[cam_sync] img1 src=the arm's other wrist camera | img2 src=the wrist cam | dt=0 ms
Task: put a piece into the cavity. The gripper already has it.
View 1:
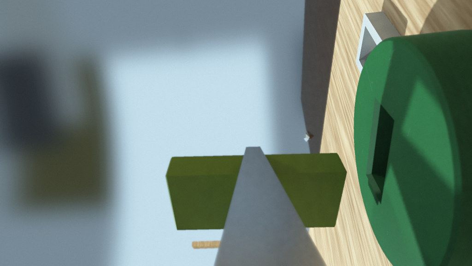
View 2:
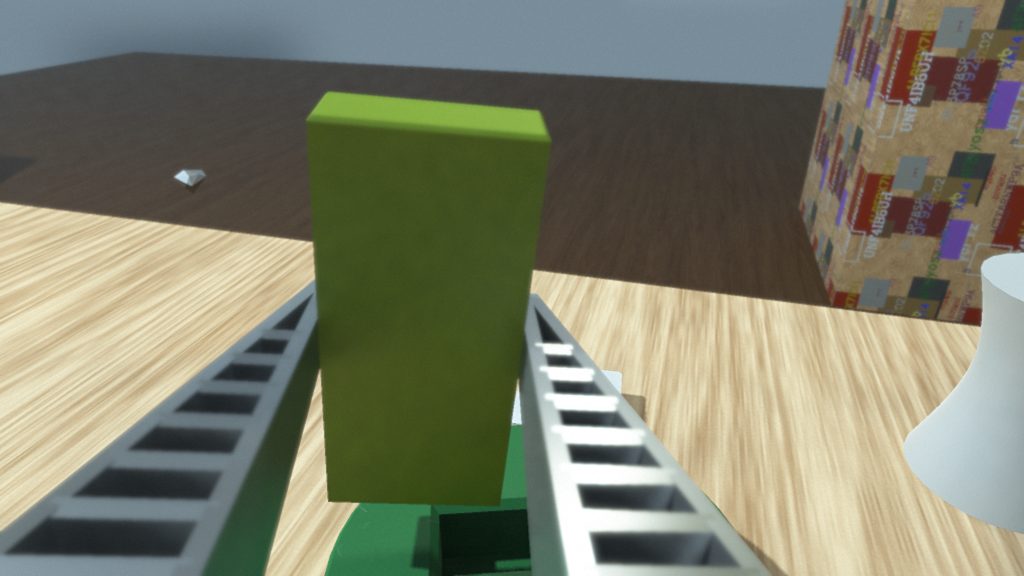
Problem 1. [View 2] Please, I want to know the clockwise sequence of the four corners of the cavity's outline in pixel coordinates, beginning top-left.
(438, 508), (597, 498), (614, 558), (437, 570)
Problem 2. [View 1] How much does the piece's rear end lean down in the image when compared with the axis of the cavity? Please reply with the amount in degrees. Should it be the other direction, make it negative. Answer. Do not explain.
-2
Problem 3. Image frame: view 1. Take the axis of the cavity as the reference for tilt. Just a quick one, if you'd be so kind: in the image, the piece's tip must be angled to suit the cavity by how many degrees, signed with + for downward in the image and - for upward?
-2°
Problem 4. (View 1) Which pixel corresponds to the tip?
(337, 190)
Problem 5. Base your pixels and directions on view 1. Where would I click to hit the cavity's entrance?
(377, 151)
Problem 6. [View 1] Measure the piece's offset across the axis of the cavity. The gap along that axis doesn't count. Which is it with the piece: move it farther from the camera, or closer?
Move it closer to the camera, 17 mm.
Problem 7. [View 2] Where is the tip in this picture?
(417, 480)
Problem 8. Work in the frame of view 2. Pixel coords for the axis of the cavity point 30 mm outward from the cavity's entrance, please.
(524, 435)
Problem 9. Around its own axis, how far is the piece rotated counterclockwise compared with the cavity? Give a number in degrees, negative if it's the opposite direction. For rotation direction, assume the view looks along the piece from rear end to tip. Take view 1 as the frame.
-2
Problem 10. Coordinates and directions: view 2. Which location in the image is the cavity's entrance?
(522, 532)
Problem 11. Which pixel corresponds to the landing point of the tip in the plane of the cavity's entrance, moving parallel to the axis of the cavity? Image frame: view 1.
(371, 189)
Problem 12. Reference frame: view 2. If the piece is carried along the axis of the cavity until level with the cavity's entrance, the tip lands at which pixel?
(421, 532)
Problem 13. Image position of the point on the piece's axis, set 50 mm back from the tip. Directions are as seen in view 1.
(239, 192)
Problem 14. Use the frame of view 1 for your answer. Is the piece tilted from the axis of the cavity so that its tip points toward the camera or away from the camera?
Away
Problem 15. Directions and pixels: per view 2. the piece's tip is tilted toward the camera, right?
no
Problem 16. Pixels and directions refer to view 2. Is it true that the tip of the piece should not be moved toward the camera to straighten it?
No
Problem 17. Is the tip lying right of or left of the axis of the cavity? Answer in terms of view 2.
Left
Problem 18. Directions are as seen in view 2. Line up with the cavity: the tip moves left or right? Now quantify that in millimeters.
Right, 24 mm
